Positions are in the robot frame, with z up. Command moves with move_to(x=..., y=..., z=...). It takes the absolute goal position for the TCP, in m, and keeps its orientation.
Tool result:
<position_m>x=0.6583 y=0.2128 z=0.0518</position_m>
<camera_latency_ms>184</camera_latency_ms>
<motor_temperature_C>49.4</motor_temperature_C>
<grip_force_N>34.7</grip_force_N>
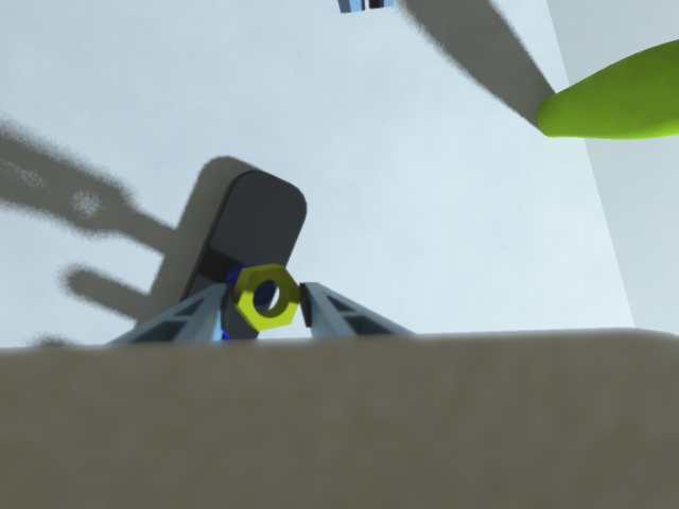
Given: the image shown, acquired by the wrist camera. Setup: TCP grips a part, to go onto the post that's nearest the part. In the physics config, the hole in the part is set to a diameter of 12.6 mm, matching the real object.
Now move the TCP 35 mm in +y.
move_to(x=0.6583, y=0.2478, z=0.0518)
